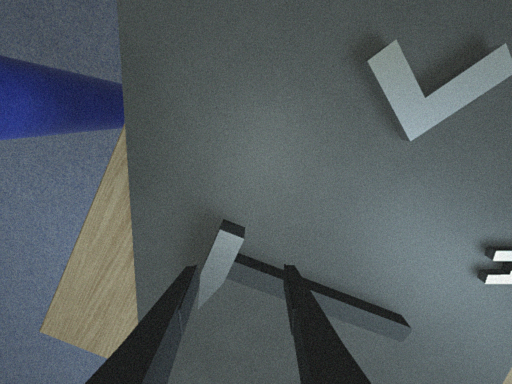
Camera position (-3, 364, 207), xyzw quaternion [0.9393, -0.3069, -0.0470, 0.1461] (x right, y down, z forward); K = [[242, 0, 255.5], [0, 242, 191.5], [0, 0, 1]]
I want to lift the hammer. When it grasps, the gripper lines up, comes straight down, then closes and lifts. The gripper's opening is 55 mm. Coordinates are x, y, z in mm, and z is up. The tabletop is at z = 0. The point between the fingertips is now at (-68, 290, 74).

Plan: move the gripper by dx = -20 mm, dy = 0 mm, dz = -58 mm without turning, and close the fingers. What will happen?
It's held firmly, and lifts cleanly.

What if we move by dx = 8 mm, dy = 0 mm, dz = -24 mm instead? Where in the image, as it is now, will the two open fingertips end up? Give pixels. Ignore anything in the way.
(214, 249) and (288, 248)

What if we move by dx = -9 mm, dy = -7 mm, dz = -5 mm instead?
(197, 284) and (278, 283)

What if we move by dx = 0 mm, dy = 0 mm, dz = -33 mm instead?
(208, 248) and (278, 247)

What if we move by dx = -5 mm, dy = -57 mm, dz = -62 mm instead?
(248, 277) and (306, 277)
